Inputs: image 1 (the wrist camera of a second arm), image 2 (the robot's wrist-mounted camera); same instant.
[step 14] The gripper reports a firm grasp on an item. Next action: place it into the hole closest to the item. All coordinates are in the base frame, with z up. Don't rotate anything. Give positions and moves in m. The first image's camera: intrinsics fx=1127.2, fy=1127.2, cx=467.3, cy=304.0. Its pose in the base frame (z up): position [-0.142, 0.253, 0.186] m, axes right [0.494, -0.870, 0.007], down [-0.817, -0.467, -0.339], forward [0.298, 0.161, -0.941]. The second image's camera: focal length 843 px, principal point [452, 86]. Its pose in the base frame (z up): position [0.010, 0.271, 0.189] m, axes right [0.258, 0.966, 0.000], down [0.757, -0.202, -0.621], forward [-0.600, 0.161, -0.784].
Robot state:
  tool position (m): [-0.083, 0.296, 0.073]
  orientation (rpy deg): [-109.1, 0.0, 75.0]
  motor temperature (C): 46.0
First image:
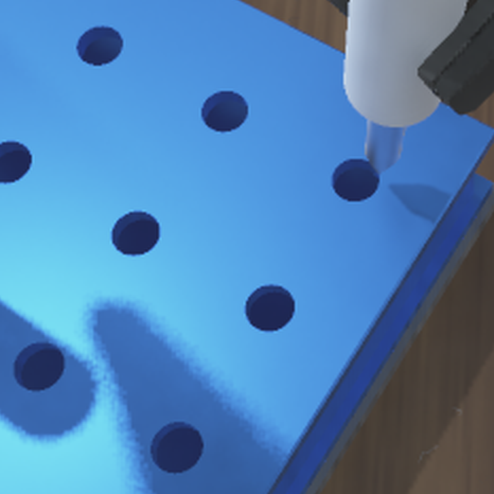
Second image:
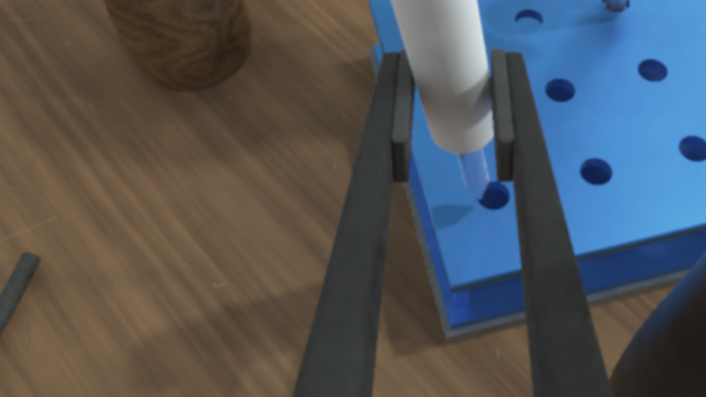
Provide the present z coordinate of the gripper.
0.073

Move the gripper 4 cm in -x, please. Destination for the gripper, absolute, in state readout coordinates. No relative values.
[-0.123, 0.296, 0.073]

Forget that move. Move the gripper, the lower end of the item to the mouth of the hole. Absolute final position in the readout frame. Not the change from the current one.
[-0.085, 0.300, 0.070]
